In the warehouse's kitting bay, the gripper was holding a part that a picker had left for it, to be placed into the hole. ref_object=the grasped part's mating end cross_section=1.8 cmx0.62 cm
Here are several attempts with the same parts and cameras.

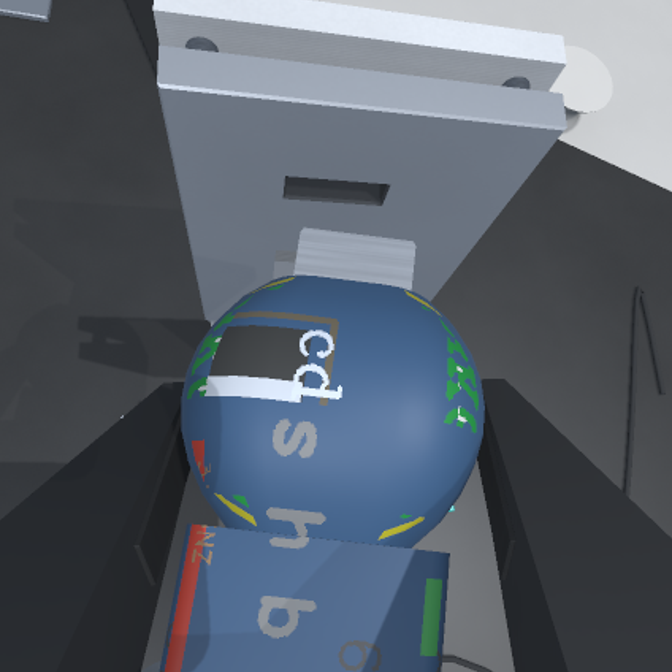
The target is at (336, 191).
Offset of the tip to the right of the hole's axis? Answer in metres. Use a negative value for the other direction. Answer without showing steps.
0.0036
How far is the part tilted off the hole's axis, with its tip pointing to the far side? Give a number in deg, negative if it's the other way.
2
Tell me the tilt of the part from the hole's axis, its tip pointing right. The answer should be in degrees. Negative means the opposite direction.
9
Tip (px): (358, 243)
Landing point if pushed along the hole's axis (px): (354, 146)
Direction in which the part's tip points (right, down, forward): [0.11, -0.96, 0.26]

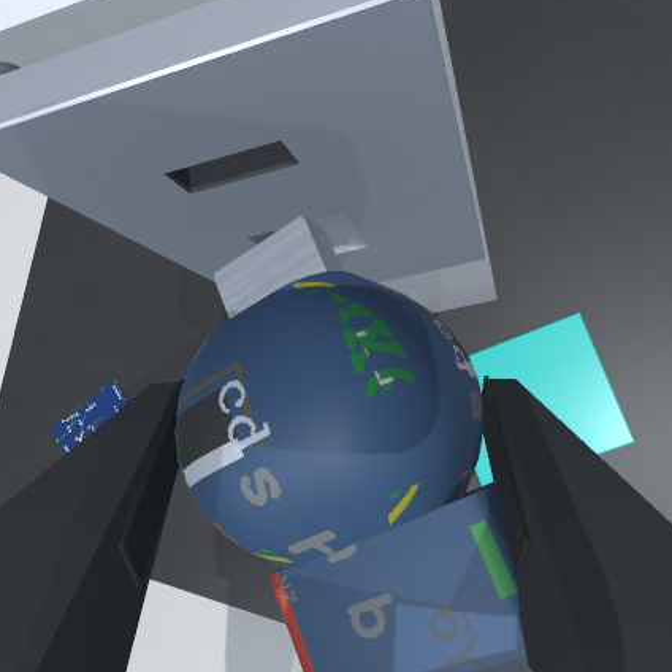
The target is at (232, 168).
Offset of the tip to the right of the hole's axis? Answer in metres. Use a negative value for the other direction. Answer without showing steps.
0.0037
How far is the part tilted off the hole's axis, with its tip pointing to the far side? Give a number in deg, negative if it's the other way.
5
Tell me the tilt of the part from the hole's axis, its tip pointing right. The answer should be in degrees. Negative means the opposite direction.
-13
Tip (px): (267, 249)
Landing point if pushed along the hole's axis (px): (256, 170)
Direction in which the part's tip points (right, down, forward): [-0.38, -0.91, 0.18]

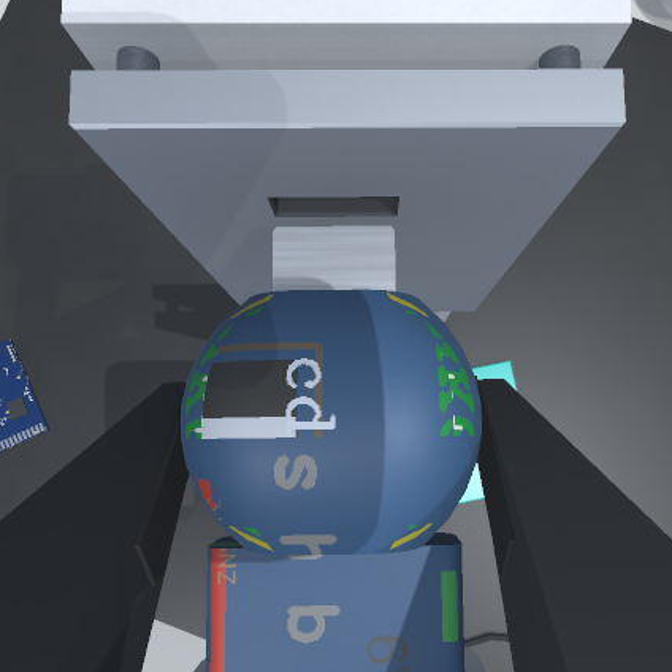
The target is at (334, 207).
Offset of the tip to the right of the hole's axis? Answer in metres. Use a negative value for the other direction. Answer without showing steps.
0.0000
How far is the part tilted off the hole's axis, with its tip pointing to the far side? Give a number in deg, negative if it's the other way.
0
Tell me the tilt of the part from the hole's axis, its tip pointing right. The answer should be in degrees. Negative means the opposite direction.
0
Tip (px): (335, 233)
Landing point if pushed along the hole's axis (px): (334, 207)
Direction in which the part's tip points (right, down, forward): [-0.01, -1.00, 0.10]

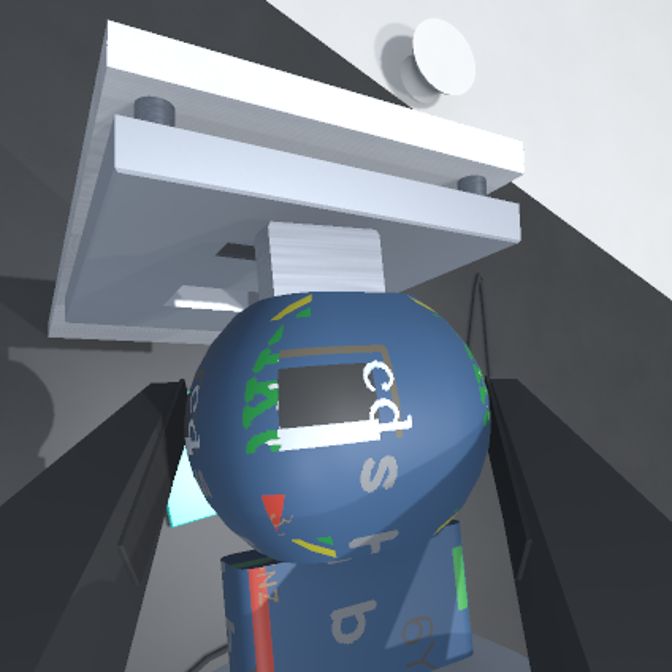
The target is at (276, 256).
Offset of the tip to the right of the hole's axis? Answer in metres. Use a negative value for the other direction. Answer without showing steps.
0.0067
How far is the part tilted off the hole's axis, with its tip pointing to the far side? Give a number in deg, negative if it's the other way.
-1
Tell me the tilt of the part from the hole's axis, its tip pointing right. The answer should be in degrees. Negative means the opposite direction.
-4
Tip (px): (317, 231)
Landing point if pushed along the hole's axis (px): (317, 227)
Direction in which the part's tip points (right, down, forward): [-0.10, -0.99, 0.05]

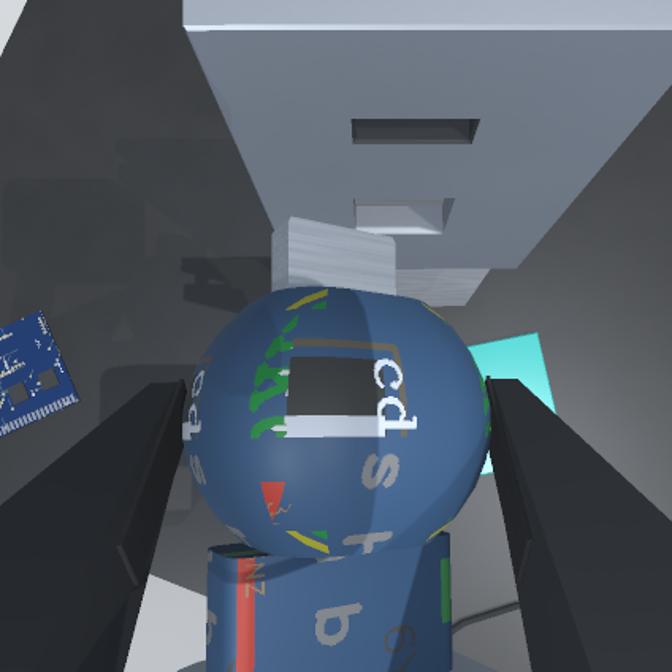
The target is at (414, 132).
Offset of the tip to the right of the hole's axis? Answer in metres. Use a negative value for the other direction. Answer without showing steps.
-0.0125
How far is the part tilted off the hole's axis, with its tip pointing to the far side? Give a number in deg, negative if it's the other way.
0
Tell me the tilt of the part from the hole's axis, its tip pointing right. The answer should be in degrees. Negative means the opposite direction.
0
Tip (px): (334, 233)
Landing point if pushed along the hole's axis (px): (334, 130)
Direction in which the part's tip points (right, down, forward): [-0.01, -1.00, 0.10]

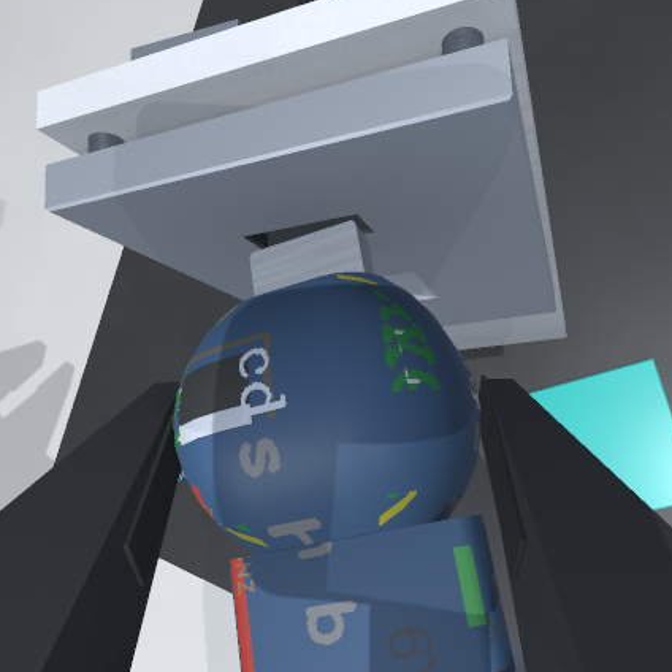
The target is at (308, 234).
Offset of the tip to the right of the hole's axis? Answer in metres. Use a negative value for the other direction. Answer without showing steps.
-0.0001
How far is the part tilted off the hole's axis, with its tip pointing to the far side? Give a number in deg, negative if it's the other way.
8
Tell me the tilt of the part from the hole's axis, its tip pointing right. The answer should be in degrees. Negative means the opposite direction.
-6
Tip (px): (308, 244)
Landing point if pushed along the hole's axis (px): (308, 234)
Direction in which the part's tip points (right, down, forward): [-0.17, -0.95, 0.26]

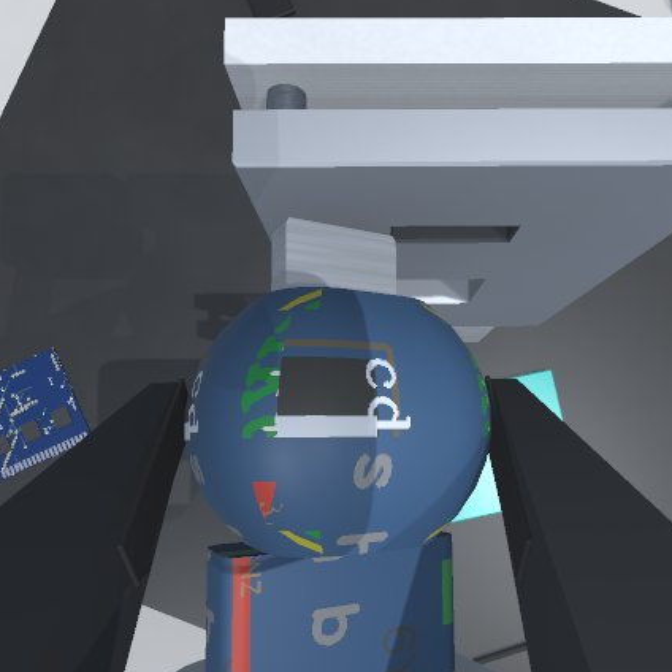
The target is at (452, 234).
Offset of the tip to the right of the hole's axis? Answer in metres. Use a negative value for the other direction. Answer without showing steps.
-0.0182
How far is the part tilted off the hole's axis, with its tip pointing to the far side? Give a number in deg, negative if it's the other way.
0
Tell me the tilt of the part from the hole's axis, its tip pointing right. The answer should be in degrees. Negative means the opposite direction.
0
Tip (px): (334, 233)
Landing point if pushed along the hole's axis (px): (334, 232)
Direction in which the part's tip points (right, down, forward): [-0.01, -1.00, 0.10]

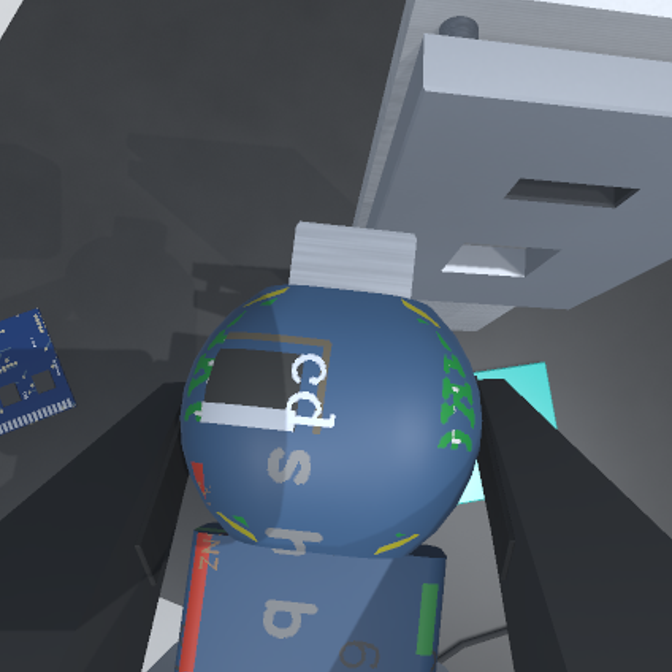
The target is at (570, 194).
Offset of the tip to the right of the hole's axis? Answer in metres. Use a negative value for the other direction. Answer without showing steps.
-0.0330
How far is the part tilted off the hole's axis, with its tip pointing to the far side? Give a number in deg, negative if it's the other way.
1
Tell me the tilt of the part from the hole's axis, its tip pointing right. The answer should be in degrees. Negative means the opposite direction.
4
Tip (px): (357, 234)
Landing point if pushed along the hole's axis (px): (359, 178)
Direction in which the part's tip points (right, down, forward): [0.11, -0.99, 0.11]
